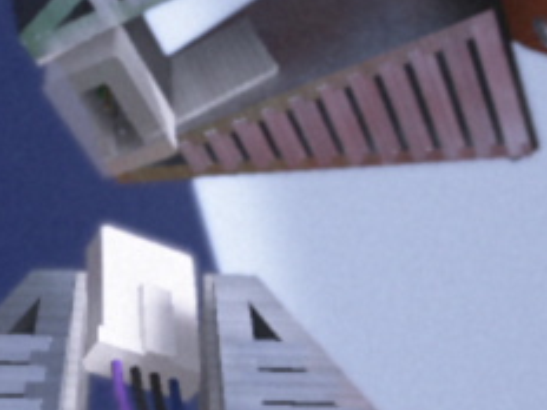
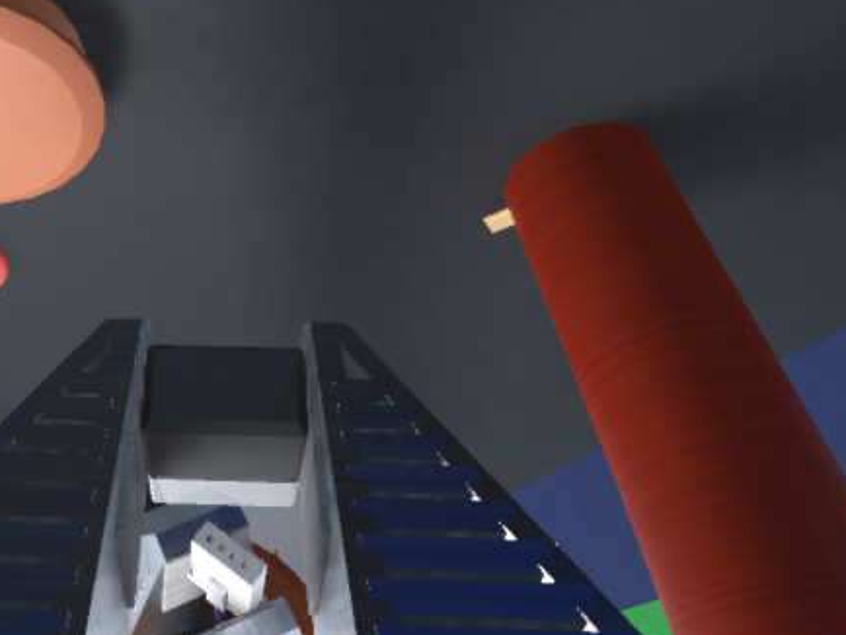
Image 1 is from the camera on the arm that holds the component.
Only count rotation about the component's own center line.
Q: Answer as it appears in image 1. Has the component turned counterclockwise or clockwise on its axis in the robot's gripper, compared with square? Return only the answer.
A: clockwise

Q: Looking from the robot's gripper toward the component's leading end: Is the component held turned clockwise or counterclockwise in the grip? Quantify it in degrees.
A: 28° clockwise

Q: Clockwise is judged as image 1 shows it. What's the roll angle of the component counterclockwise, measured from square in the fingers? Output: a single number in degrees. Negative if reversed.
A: -28

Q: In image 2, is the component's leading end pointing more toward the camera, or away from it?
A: toward
